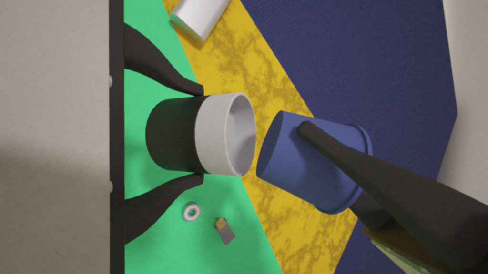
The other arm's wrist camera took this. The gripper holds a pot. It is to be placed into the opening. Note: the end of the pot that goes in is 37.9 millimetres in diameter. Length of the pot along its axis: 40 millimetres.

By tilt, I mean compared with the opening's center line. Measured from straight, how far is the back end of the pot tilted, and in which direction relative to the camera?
24°, away from the camera
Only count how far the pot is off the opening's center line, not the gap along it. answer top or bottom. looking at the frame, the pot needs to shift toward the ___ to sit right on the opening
top
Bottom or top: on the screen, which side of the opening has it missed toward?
bottom
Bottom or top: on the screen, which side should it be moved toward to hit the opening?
top
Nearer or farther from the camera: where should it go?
farther
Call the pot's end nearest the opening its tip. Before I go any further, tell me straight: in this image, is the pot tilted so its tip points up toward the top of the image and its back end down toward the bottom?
Yes
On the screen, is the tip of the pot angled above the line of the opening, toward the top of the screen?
Yes
